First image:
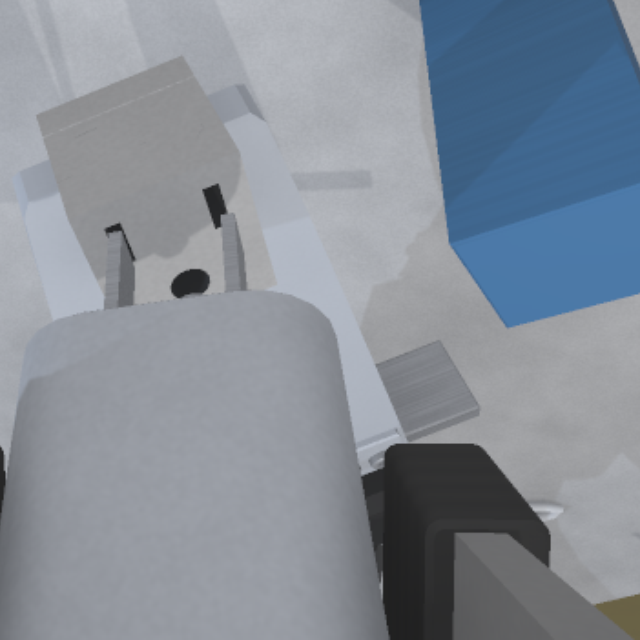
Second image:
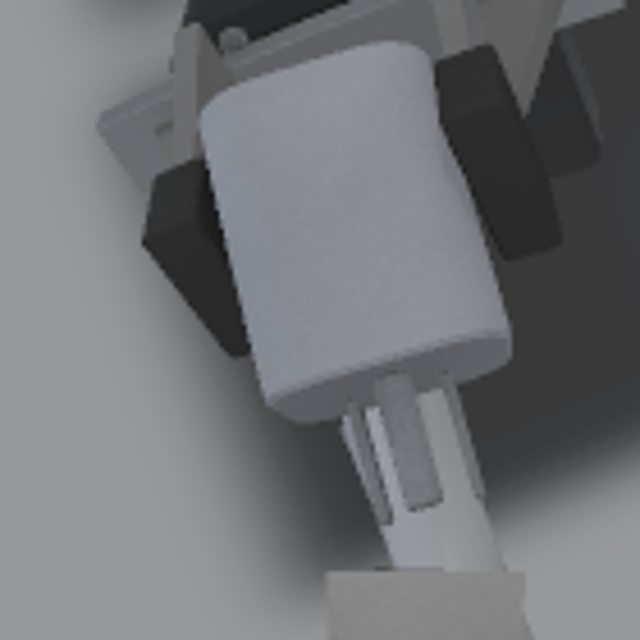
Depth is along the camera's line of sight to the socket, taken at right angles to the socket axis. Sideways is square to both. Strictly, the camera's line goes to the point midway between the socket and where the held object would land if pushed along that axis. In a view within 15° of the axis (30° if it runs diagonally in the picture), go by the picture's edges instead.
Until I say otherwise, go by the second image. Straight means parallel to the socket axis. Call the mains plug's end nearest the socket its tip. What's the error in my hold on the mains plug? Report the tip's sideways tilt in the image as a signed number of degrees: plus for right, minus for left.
16°
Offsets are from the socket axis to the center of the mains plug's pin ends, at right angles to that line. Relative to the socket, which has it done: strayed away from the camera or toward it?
away
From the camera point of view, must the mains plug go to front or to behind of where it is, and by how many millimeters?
To front, 4 mm
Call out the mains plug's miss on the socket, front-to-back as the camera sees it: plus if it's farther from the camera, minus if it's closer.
+4 mm
